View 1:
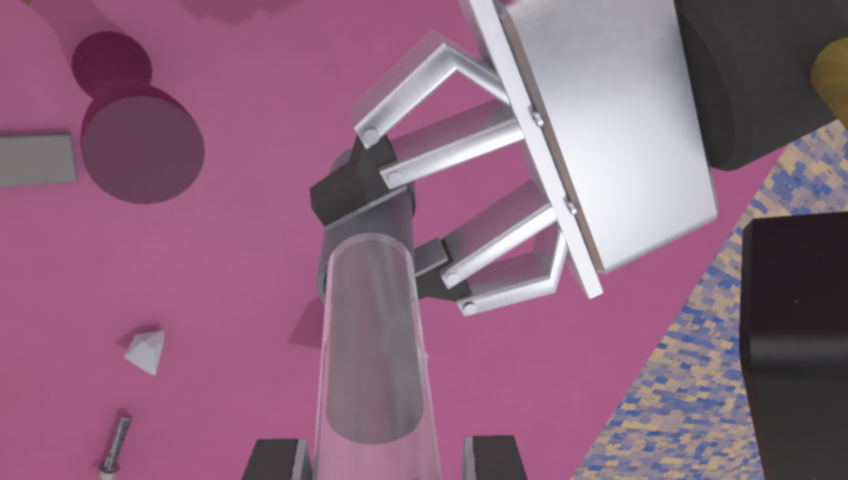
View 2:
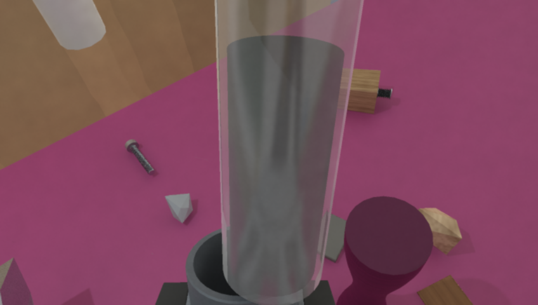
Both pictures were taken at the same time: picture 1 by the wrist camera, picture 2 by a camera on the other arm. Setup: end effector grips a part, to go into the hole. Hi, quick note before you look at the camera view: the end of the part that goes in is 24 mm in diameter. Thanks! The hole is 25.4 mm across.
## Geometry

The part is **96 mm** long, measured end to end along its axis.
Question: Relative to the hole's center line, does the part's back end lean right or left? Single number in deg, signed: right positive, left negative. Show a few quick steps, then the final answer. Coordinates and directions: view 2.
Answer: Leading end at [272, 266]
50 mm back along its center line: [284, 66]
If it were straight, that would be at [270, 61]
The difference has a component of 12.3 px right
At about 5.46 px/mm, that's 12.3 / 5.46 = 2.3 mm
Its back end leans asin(2.3 / 50) = 3° that way, so its leading end points left
Answer: 3

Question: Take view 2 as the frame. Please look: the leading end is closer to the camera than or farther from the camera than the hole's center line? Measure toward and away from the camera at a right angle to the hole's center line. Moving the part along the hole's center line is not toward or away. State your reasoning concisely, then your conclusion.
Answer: View 2: leading end at [272, 266], hole at [242, 257]
View 1: leading end at [370, 267], hole at [366, 287]
Let g be the gap along the axis, d the offset away from view 2's camera, and s the offset to the right in view 2
s ≈ 7.4 mm
In view 2 it looks -2.6 mm out along the axis: 0.75 g + 0.66 d - 0.03 s = -2.6
In view 1 it looks 1.0 mm across the axis (right is positive): -0.85 d - 0.53 s = 1.0
Solving: g = 1.9 mm, d = -5.8 mm
Answer: closer

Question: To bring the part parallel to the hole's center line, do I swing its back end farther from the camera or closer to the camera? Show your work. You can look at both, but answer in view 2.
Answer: Leading end at [272, 266]
50 mm back along its center line: [284, 66]
If it were straight, that would be at [270, 61]
The difference has a component of 5.1 px closer to the camera
At about 1.31 px/mm, that's 5.1 / 1.31 = 3.9 mm
Its back end leans asin(3.9 / 50) = 4° that way, so its leading end points farther from the camera
Answer: farther
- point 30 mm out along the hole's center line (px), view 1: [362, 364]
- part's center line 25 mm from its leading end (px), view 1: [372, 324]
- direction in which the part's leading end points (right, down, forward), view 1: [-0.08, -0.53, 0.85]
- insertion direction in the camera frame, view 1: [-0.04, -0.59, 0.81]
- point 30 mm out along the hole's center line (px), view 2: [237, 154]
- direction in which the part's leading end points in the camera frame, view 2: [-0.03, 0.87, 0.50]
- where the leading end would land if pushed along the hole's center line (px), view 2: [272, 273]
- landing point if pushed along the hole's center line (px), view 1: [371, 262]
